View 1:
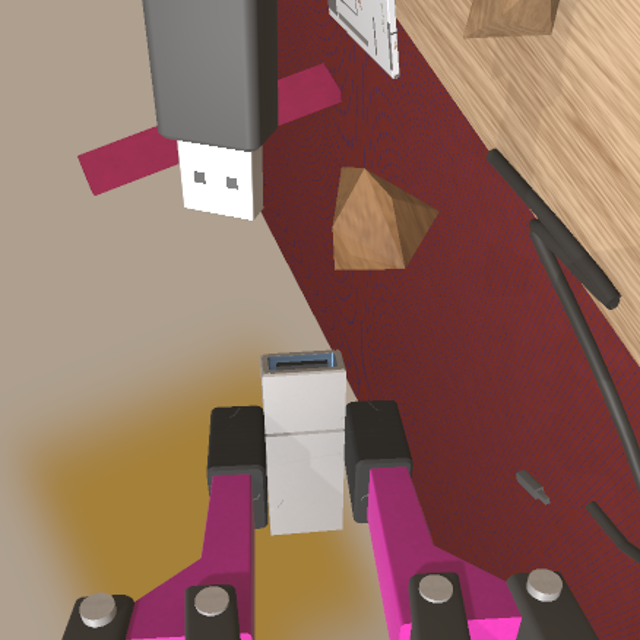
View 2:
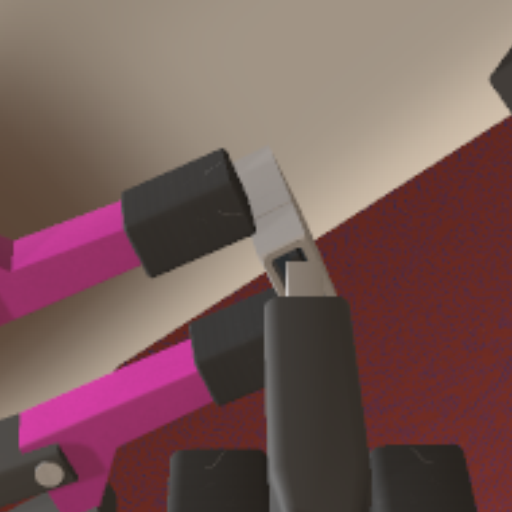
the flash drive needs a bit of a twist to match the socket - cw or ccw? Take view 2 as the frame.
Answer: ccw
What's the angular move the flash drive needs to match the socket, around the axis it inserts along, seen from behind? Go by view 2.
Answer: 24 degrees counterclockwise
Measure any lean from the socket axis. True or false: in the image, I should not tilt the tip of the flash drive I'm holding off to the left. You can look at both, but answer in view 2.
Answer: False
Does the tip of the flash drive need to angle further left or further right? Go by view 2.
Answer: Further left
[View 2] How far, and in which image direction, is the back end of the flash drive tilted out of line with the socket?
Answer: 8° to the left
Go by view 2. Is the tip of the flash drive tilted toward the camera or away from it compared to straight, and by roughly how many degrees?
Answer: Toward the camera, 2°
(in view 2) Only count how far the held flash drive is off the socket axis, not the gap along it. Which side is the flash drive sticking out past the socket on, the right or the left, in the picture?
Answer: left
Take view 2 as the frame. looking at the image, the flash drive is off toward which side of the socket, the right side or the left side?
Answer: the left side
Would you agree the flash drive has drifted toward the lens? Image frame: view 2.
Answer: Yes
